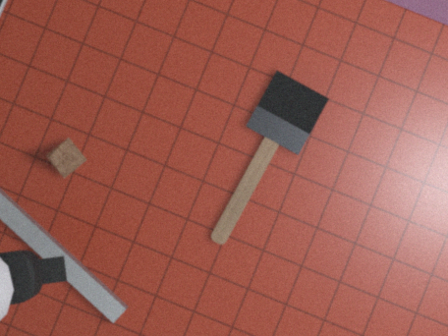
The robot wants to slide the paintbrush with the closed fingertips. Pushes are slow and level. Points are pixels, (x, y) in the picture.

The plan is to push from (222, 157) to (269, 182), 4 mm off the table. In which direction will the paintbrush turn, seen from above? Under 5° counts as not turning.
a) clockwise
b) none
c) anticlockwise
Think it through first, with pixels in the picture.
In the picture, it goes mostly right.
The center of mass is at (272, 140).
The push's line passes below the center of mass.
Pushing right, below the center of mass, turns it counterclockwise.
Answer: c
